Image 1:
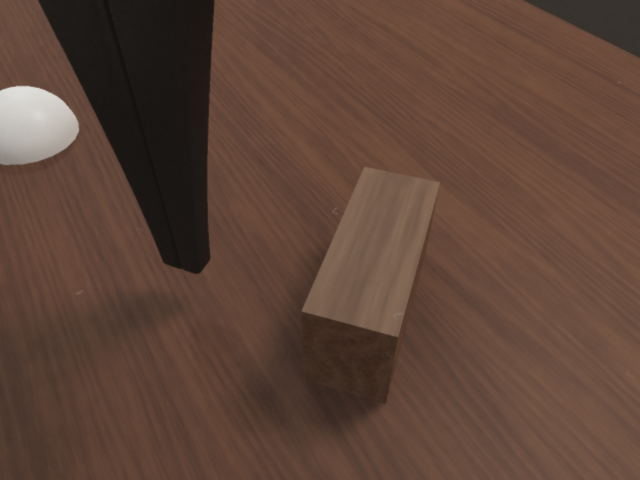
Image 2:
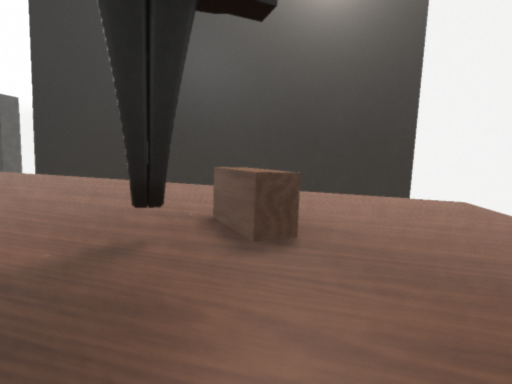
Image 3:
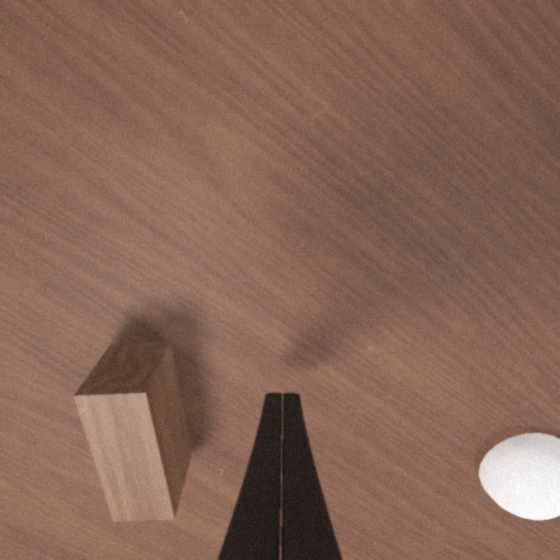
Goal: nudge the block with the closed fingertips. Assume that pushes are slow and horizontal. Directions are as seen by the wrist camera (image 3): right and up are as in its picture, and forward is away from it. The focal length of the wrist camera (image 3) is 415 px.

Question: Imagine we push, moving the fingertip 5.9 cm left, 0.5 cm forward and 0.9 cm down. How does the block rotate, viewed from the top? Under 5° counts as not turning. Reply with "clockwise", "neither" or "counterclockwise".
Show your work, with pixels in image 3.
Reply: The push goes from [282, 398] to [134, 418].
In image 3, it goes mostly left.
The center of mass is at [142, 429].
The push's line passes above the center of mass.
Pushing left, above the center of mass, turns it counterclockwise.
Answer: counterclockwise
